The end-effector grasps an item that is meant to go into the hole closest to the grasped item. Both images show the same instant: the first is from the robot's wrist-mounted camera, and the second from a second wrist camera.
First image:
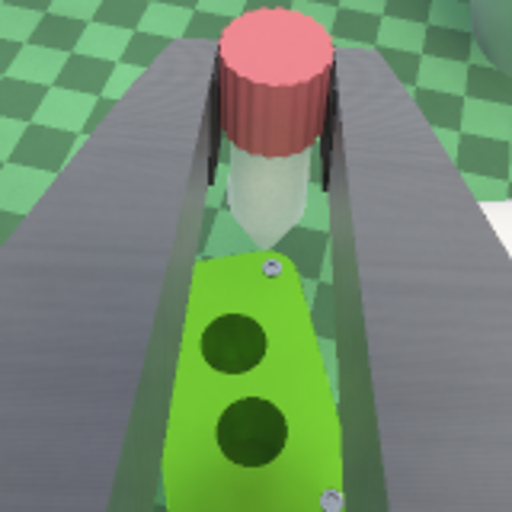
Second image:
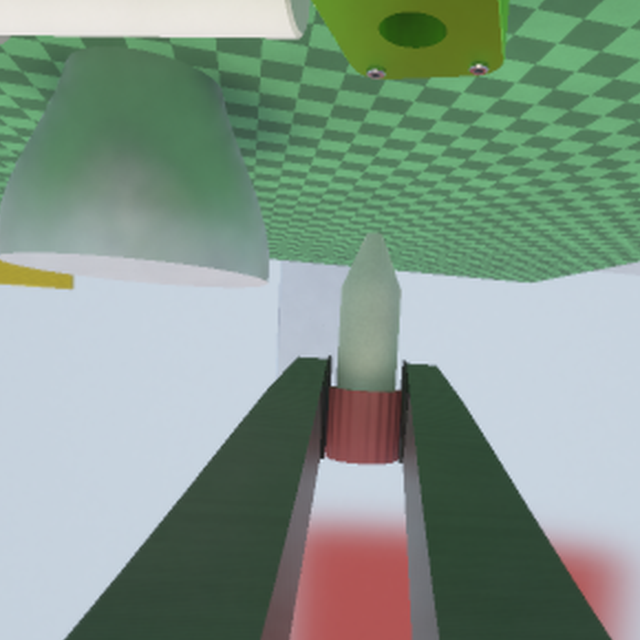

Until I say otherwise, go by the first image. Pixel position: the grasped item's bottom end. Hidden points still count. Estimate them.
(265, 241)
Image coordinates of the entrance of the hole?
(233, 343)
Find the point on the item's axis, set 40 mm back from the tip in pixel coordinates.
(275, 69)
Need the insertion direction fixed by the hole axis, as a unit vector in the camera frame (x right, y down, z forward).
[-0.07, 0.69, 0.72]
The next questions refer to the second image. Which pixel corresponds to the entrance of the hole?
(412, 31)
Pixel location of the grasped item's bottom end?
(374, 234)
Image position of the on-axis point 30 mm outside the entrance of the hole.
(403, 188)
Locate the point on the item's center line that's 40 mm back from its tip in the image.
(363, 436)
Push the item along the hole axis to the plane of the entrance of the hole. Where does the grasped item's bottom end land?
(387, 21)
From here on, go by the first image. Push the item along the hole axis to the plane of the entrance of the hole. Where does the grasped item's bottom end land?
(258, 356)
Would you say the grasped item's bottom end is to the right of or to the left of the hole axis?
Right
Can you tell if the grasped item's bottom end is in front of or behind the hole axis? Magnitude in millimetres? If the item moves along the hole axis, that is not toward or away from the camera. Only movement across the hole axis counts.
In front, 2.8 mm
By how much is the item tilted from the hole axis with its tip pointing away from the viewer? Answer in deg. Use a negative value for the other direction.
0.0
